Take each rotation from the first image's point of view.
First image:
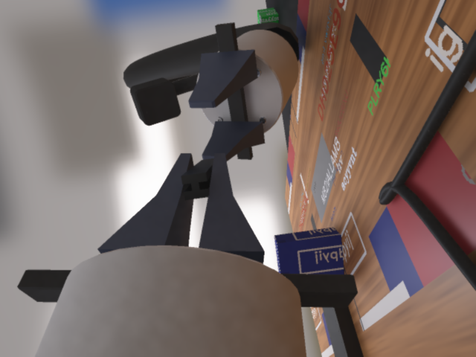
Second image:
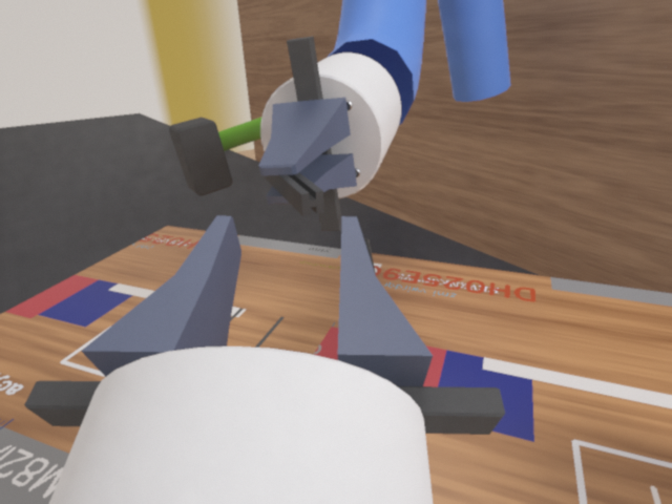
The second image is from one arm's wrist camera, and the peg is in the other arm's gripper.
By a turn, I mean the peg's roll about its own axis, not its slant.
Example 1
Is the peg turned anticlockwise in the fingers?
yes
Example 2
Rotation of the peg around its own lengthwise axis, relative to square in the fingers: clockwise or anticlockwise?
anticlockwise
